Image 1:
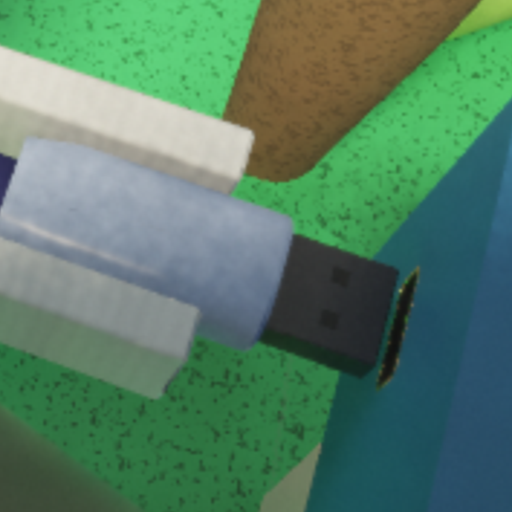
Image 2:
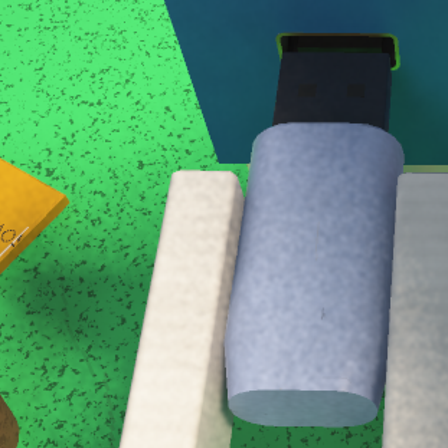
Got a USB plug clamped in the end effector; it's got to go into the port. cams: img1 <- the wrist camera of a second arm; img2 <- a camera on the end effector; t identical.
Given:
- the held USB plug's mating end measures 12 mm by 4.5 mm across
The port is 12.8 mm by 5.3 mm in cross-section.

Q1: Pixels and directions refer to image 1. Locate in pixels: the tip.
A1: (381,324)

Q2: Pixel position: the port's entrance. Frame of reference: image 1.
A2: (398,329)

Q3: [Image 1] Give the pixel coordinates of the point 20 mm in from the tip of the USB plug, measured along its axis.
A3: (199,260)

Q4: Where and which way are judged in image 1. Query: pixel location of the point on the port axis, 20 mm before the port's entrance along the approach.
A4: (215,265)

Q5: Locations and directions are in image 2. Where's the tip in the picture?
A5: (337,64)

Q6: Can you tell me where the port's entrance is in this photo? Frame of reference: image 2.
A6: (338,51)

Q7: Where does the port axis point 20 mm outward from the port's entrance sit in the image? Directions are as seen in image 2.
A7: (324,196)

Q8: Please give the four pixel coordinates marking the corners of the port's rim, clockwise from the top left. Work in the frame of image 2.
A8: (278,35), (393,36), (396,67), (285,66)

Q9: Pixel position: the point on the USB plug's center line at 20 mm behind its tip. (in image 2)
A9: (323,211)

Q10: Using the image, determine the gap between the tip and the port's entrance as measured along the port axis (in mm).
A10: 1.7

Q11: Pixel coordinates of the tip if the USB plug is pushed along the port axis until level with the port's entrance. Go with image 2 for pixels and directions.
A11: (338,52)

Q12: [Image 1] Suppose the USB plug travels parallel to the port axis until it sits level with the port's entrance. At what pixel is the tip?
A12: (397,329)

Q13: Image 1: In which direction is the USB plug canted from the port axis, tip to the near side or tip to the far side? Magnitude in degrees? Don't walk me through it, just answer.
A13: 0°

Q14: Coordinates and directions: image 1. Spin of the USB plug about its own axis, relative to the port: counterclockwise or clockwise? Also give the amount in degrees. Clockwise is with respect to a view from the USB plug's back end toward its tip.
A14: 0°

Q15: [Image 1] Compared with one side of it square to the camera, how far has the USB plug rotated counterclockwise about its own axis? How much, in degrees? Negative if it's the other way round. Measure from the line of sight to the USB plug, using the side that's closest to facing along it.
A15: 26

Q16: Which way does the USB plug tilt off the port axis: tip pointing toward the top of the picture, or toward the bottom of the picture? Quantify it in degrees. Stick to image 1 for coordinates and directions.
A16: 0°
